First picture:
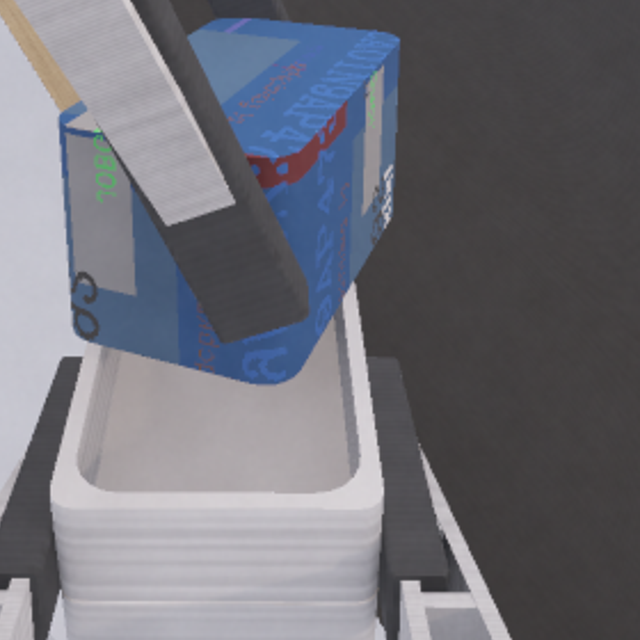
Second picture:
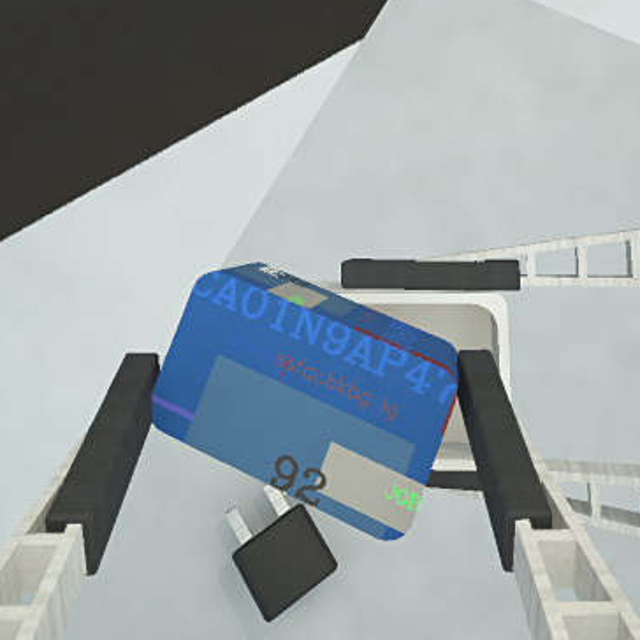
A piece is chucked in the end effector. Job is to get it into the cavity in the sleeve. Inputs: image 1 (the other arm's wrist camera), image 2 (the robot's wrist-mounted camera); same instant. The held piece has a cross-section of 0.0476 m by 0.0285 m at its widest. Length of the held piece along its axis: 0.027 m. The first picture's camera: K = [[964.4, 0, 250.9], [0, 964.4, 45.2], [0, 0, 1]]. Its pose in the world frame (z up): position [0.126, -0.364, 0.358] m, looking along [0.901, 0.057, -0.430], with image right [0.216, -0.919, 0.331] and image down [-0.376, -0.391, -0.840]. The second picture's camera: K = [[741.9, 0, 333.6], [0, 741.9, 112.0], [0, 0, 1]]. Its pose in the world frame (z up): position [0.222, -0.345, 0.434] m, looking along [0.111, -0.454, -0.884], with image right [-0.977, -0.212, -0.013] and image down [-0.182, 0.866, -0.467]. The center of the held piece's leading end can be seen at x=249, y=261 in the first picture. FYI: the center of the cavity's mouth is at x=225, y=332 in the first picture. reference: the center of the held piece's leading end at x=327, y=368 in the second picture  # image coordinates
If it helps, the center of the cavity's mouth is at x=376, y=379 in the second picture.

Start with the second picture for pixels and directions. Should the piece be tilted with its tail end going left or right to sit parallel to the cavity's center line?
Right

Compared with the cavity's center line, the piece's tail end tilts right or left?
Left

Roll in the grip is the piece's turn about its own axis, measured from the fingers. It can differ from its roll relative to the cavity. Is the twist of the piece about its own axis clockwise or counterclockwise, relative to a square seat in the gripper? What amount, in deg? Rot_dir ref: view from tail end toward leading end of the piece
22° clockwise

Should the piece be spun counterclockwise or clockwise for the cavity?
Counterclockwise

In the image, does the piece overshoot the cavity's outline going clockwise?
Yes.

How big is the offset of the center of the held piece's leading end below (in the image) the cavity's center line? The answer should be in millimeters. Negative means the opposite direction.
-3

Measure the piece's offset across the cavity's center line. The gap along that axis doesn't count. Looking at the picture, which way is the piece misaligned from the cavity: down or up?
Up

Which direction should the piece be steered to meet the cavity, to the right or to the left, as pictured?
It should be steered to the right.

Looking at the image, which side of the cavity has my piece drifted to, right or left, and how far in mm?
Left, 10 mm
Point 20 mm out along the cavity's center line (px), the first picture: x=222, y=194
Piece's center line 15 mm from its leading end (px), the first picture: x=248, y=157
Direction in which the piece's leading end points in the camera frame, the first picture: [0.01, 0.96, 0.30]
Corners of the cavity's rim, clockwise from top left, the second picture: x=257, y=303, x=497, y=303, x=503, y=460, x=256, y=456
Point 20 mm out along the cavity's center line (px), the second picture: x=373, y=404
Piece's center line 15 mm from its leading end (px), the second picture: x=311, y=384
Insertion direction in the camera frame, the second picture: [0.09, 0.14, 0.99]
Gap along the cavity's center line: 4 mm
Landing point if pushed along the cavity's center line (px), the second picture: x=328, y=364
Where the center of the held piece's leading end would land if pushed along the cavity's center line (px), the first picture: x=249, y=285

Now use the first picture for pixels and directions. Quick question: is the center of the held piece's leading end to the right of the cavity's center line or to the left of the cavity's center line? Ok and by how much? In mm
3 mm right

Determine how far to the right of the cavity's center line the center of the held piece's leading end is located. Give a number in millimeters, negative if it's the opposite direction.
3
